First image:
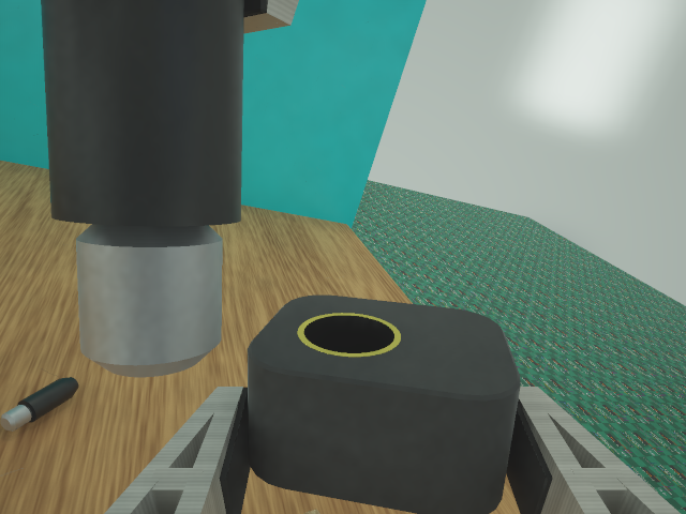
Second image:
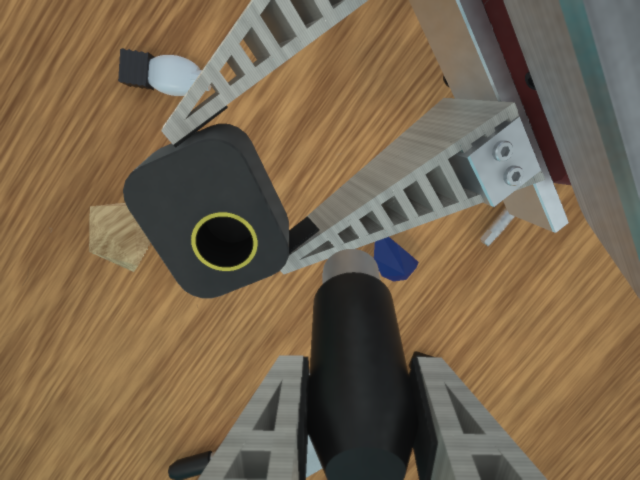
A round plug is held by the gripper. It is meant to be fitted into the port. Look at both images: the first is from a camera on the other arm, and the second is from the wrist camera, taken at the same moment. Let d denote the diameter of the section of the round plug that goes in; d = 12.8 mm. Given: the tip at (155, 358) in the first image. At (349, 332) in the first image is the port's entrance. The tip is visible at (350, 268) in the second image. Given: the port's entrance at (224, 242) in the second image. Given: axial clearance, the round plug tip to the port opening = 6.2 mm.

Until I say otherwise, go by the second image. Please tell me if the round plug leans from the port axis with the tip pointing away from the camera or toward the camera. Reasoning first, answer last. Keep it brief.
Tip at (350, 268)
30 mm back along its center line: (357, 363)
If it were straight, that would be at (373, 355)
The difference has a component of 8.0 px away from the camera
At about 4.6 px/mm, that's 8.0 / 4.6 = 1.7 mm
Its back end leans asin(1.7 / 30) = 3° that way, so its tip points toward the camera
So: Toward
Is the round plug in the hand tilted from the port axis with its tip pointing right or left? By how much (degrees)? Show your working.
Tip at (350, 268)
30 mm back along its center line: (357, 363)
If it were straight, that would be at (373, 355)
The difference has a component of 15.6 px left
At about 5.8 px/mm, that's 15.6 / 5.8 = 2.7 mm
Its back end leans asin(2.7 / 30) = 5° that way, so its tip points right
So: Right, 5 deg
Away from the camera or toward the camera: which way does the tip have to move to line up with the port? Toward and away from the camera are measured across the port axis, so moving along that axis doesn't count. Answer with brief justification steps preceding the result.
The second image: tip at (350, 268), port at (224, 242)
The first image: tip at (155, 358), port at (349, 332)
Let g be the gap along the axis, d the offset away from the second image's camera, and s the offset to the right in the second image
s ≈ 29.4 mm
In the second image it looks -2.1 mm out along the axis: 0.46 g + 0.85 d - 0.28 s = -2.1
In the first image it looks -3.6 mm out along the axis: 0.91 g + 0.22 d - 0.35 s = -3.6
Solving: g = 6.5 mm, d = 3.7 mm
So: Toward
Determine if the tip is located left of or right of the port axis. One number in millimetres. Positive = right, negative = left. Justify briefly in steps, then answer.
Tip at (350, 268), port at (224, 242)
Gap along the axis ≈ 6.2 mm
Pushed straight in, it lands at (346, 255)
Its miss has a component of 122.1 px right
Scale that way ≈ 4.16 px/mm
Offset = 122.1 / 4.16 = 29.4 mm
So: 29.4
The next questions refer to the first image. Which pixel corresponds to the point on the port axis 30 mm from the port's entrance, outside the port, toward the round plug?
(360, 124)
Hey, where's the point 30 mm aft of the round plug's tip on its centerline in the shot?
(150, 38)
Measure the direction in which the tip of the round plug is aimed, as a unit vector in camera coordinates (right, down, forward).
[-0.05, 0.99, 0.15]
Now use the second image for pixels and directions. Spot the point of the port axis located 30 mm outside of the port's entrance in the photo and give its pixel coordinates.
(202, 318)
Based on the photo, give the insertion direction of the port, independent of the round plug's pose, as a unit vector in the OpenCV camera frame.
[-0.07, -0.43, 0.90]
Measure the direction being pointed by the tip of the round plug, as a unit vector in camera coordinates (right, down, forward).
[0.02, -0.48, 0.88]
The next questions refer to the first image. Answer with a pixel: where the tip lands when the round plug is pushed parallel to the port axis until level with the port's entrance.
(158, 413)
